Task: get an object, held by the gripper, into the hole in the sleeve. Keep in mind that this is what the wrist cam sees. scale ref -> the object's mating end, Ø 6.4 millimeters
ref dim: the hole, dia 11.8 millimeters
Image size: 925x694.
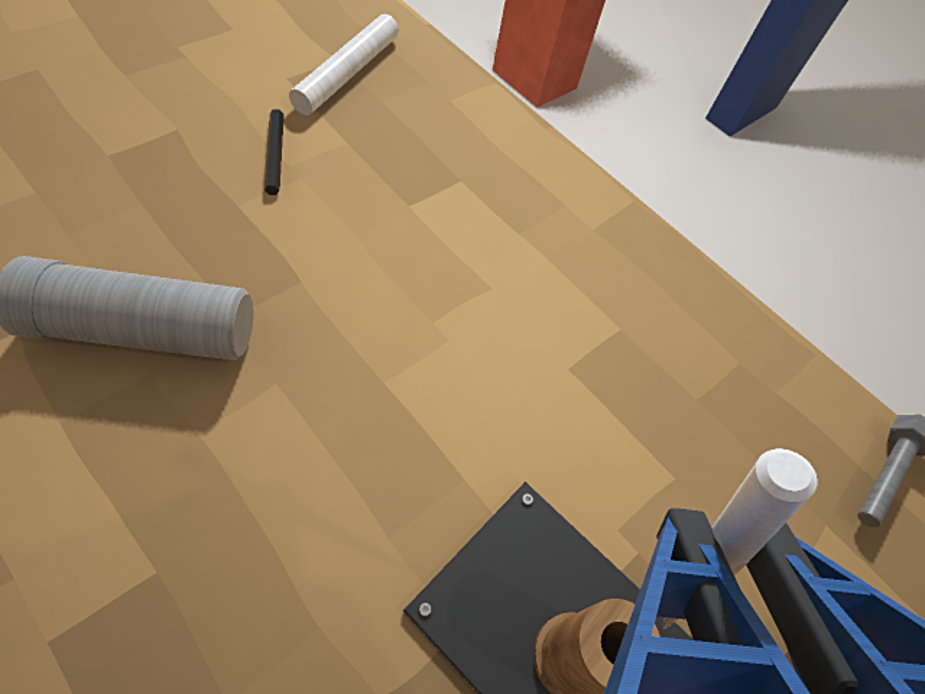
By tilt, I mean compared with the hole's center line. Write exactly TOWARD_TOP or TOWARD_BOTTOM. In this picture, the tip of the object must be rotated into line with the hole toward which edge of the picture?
TOWARD_TOP

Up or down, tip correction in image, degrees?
Up 8°

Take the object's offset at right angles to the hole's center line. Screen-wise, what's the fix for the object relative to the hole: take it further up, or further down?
Take it further down on the screen.

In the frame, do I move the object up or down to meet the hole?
down

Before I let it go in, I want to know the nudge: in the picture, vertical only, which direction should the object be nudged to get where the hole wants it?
Down

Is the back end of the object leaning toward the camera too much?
Yes

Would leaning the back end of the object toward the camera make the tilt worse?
Yes
